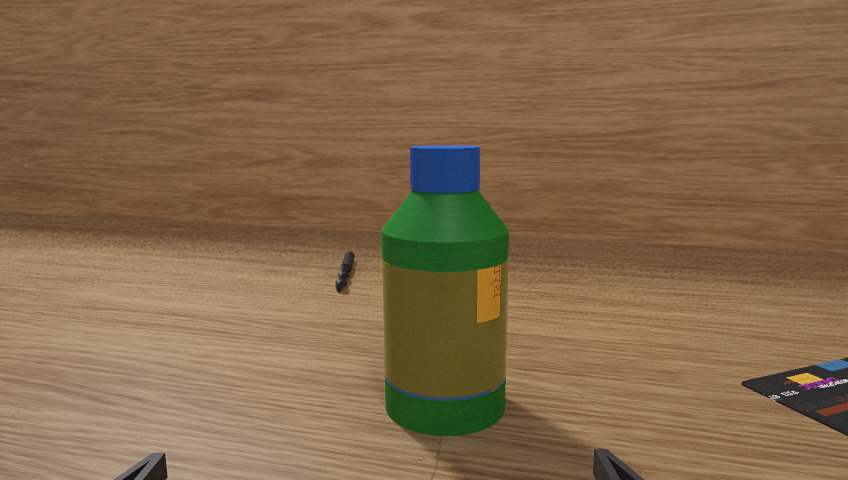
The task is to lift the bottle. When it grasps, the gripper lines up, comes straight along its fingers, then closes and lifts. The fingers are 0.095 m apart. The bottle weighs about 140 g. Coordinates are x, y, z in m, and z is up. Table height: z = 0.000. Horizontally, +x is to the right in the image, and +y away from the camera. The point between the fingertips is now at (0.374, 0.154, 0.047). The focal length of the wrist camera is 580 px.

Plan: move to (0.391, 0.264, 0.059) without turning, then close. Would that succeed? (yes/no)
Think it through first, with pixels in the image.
Open fingertips: (326, 278) and (560, 276)
Their height above the table: 0.059 m
Way in: clear.
The fingers overlap it by 0.019 m from their tips.
Width at the pads: 0.049 m
Once gripped, the pads press on it about 15° from head-on.
Weight: about 140 g
Center of mass: (445, 301)
The pads can hold that.
Answer: yes

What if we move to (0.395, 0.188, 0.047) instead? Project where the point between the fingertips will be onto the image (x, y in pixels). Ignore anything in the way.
(465, 391)

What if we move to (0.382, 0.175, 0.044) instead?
(419, 423)

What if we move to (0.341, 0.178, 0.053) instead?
(262, 388)
